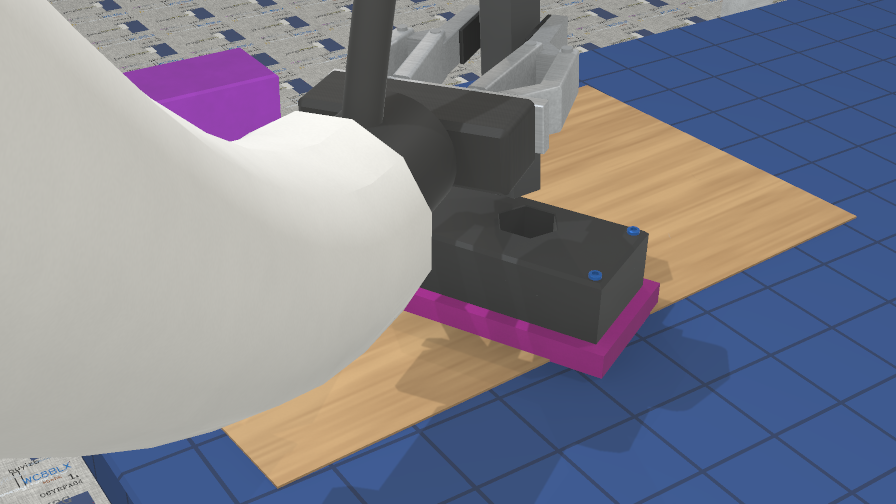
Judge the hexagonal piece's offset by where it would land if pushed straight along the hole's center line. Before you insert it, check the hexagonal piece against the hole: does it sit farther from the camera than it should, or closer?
Farther
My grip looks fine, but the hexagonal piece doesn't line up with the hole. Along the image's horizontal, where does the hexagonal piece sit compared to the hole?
To the left of it.
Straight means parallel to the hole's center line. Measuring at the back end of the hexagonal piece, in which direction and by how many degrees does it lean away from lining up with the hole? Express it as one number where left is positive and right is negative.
+3°
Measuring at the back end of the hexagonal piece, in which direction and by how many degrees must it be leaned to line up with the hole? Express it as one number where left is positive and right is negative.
-3°
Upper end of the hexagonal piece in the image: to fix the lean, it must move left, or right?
right
